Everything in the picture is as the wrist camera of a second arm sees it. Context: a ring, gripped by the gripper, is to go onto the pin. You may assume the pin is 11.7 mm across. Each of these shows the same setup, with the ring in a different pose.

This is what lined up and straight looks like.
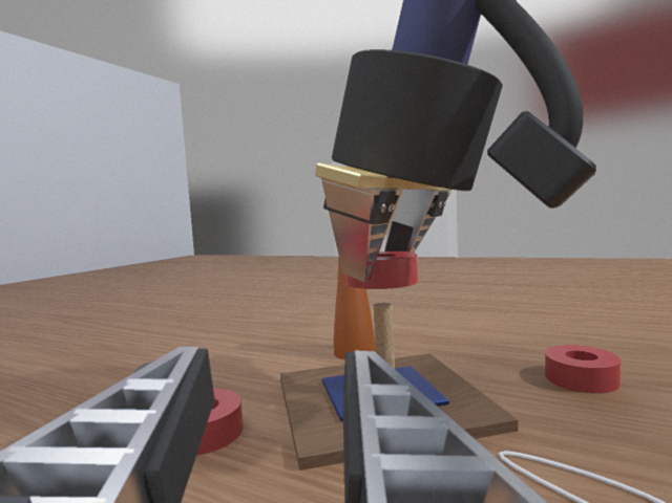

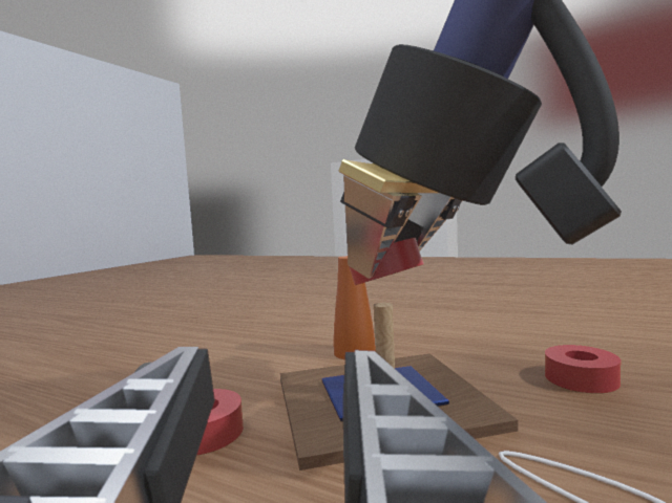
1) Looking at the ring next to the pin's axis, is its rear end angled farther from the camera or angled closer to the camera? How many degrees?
farther, 9°
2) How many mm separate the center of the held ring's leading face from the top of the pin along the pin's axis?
18.2 mm

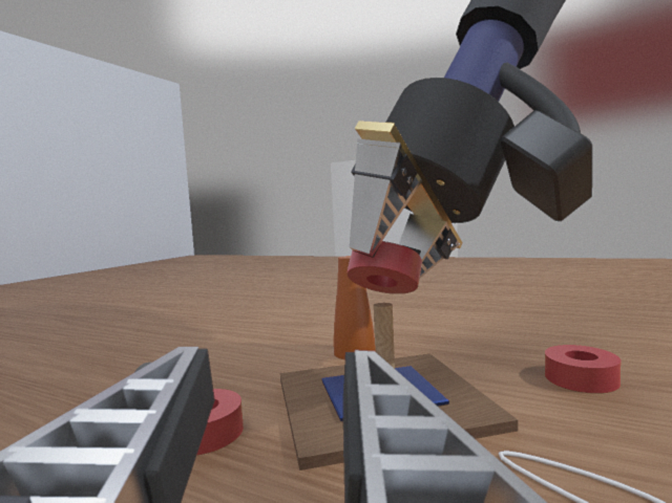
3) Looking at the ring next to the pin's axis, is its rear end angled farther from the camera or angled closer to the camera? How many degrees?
farther, 31°
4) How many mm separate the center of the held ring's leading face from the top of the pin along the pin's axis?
14.7 mm

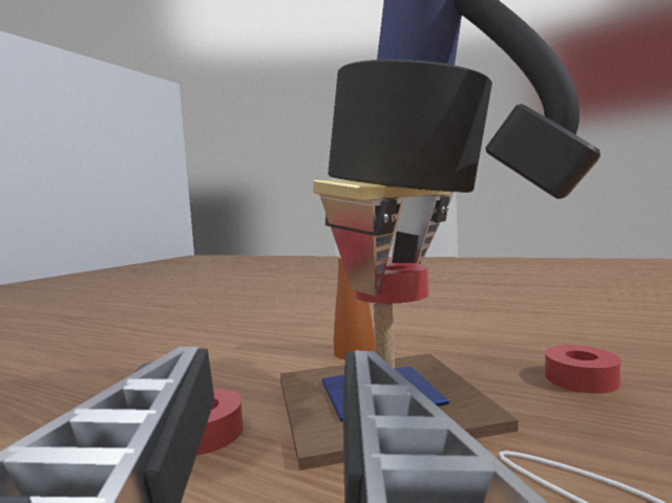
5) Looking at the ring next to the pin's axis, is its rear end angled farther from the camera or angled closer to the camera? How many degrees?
0°
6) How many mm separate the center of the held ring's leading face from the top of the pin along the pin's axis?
7.1 mm

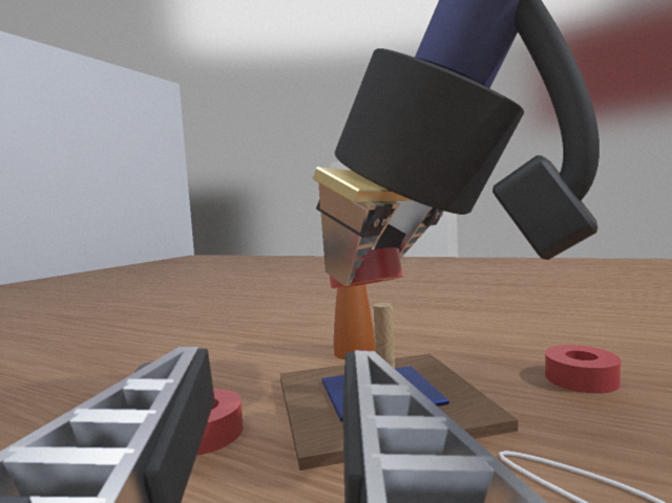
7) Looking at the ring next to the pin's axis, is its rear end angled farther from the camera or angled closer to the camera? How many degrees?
farther, 13°
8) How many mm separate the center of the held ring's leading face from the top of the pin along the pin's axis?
15.1 mm

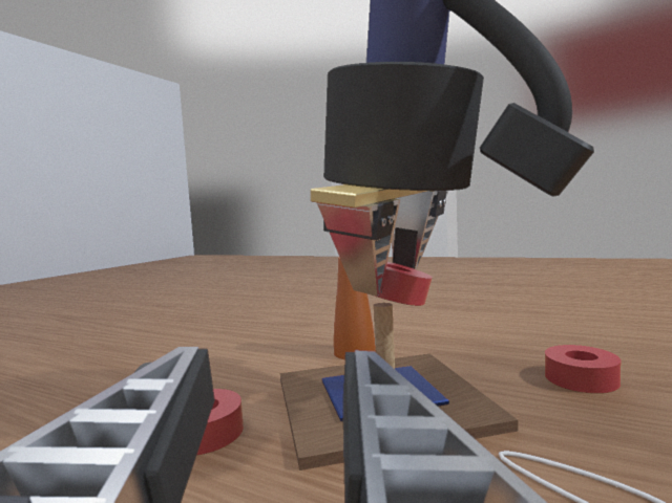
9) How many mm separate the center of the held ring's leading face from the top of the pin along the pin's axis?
7.4 mm

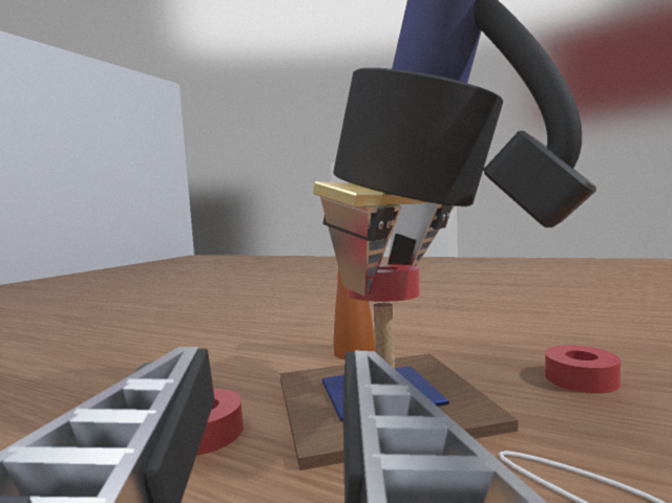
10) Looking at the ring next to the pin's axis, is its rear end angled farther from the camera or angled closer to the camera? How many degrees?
farther, 2°
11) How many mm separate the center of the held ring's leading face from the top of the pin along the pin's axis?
5.9 mm

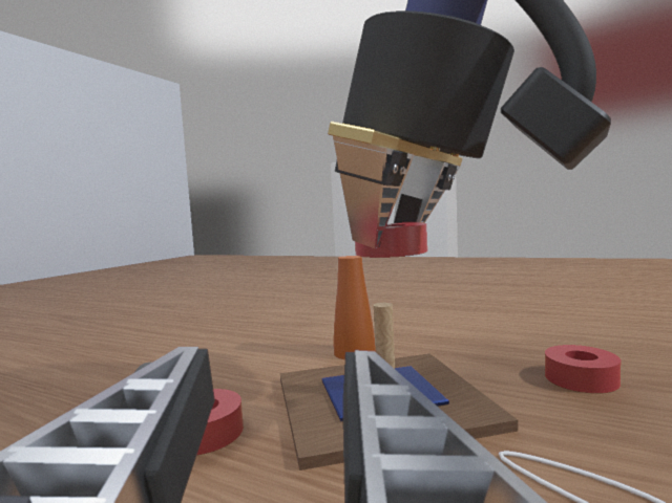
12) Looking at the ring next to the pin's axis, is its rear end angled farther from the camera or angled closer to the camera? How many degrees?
closer, 1°
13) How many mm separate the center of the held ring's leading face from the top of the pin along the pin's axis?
31.7 mm
